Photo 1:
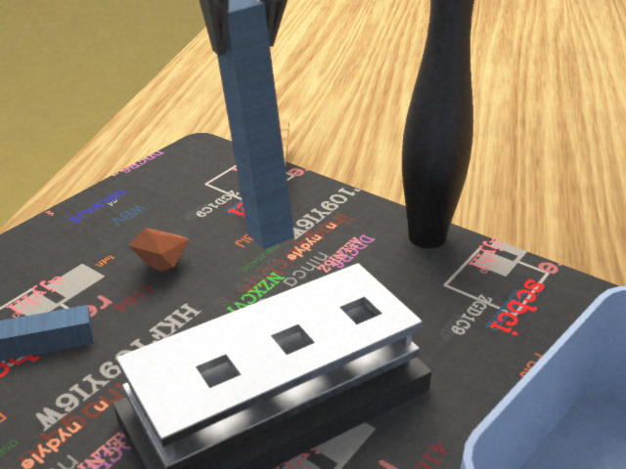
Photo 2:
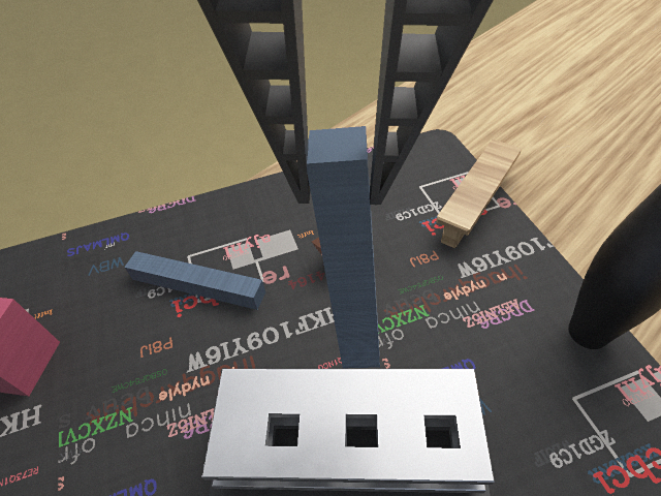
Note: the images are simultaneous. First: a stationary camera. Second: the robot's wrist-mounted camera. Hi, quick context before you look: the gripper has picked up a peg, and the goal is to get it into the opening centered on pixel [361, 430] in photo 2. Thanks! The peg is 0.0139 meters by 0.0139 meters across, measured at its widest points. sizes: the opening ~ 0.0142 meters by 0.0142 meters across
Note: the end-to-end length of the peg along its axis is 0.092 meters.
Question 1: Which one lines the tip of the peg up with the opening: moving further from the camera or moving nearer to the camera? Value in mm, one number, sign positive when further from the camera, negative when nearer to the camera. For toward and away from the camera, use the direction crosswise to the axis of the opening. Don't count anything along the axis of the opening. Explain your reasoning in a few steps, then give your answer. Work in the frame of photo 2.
Photo 2: tip at [361, 351], opening at [361, 430]
Photo 1: tip at [271, 235], opening at [292, 339]
Let g be the gap along the axis, d the offset away from photo 2's camera, and s the offset to the right in photo 2
s ≈ 0.0 mm
In photo 2 it looks 28.2 mm out along the axis: 0.31 g + 0.95 d = 28.2
In photo 1 it looks 41.1 mm out along the axis: 0.73 g + 0.6 d + 0.33 s = 41.1
Solving: g = 43.6 mm, d = 15.5 mm
Answer: -15.5

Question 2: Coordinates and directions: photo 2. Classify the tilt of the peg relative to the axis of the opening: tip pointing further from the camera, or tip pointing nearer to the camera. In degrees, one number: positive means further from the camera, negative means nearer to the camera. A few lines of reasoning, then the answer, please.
If it were straight, the peg would be seen about 27° from end-on
It's seen about 31° from end-on
Its top leans 31 - 27 = 4° further from the camera, so its tip points nearer to the camera
Answer: -4

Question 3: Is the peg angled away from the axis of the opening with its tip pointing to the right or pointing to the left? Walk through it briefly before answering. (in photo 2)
Tip at [361, 351]
50 mm back along its center line: [350, 264]
If it were straight, that would be at [360, 273]
The difference has a component of 9.9 px to the left
At about 3.34 px/mm, that's 9.9 / 3.34 = 3.0 mm
Its top leans asin(3.0 / 50) = 3° that way, so its tip points to the right
Answer: Right

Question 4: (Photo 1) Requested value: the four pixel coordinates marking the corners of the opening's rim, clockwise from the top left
[269, 335], [298, 323], [315, 342], [286, 355]

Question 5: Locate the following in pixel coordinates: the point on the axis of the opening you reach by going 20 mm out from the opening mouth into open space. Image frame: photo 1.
[291, 302]

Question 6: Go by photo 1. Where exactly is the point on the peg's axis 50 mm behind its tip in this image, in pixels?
[253, 121]

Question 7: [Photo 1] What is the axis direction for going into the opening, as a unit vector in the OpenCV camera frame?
[0.01, 0.81, 0.58]

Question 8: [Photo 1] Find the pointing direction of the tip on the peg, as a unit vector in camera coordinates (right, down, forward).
[0.10, 0.83, 0.55]

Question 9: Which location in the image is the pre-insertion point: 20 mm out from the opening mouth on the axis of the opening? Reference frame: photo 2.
[361, 414]

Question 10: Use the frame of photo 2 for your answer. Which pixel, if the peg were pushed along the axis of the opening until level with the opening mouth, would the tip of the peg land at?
[361, 395]

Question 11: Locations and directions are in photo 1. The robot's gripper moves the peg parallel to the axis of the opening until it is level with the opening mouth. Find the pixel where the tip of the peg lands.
[274, 317]
